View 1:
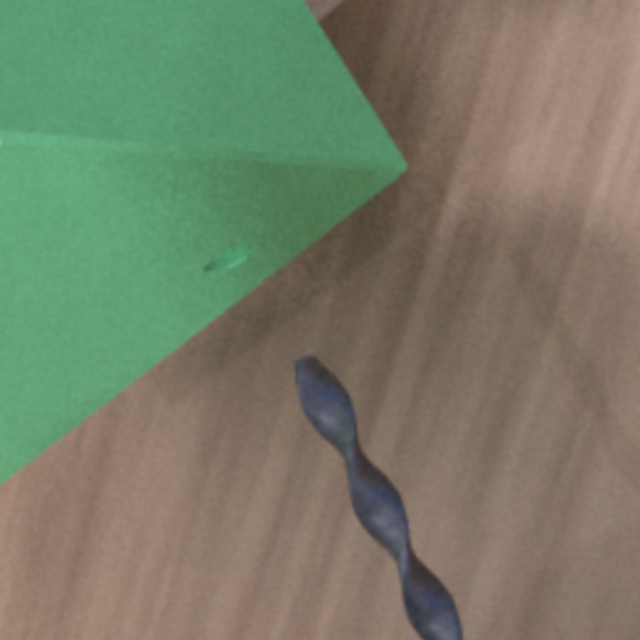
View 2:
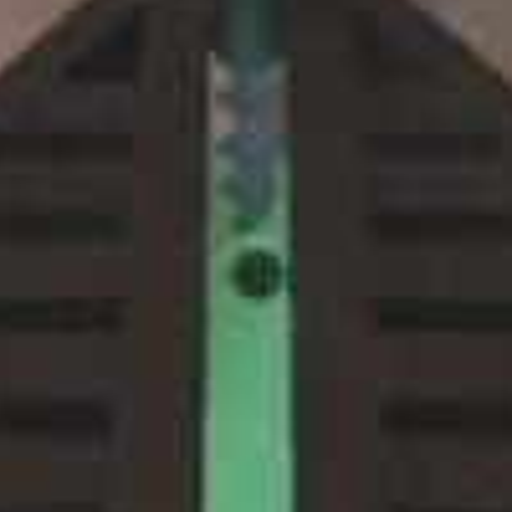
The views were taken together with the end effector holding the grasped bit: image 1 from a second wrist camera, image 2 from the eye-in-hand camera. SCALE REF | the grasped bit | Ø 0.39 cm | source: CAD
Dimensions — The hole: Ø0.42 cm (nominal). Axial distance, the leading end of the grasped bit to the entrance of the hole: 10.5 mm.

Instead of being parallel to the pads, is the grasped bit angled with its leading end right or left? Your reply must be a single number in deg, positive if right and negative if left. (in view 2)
0
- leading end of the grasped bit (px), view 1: (304, 360)
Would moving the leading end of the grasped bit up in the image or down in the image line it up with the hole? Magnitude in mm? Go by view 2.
down, 2.0 mm
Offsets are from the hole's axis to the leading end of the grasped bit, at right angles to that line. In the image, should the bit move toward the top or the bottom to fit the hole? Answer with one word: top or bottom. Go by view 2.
bottom
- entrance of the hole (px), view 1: (229, 259)
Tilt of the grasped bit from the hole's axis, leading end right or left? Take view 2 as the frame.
left
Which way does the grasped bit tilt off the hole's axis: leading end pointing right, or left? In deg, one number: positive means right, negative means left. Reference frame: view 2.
-5
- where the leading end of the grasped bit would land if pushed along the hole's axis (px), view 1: (244, 259)
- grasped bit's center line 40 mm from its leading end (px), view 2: (247, 13)
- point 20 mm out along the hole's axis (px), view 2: (234, 203)
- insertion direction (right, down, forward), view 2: [0.11, 0.33, 0.94]
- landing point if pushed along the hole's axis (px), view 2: (259, 245)
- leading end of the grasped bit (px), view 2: (247, 210)
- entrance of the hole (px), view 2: (257, 270)
